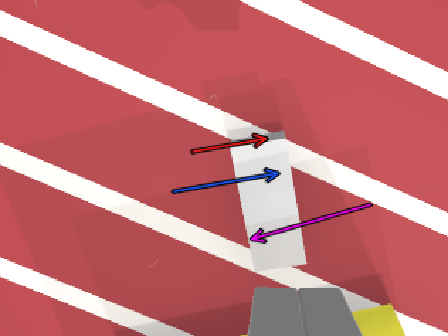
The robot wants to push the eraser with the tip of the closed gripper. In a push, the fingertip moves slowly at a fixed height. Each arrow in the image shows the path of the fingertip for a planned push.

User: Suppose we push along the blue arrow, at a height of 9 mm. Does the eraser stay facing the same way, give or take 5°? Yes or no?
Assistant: No
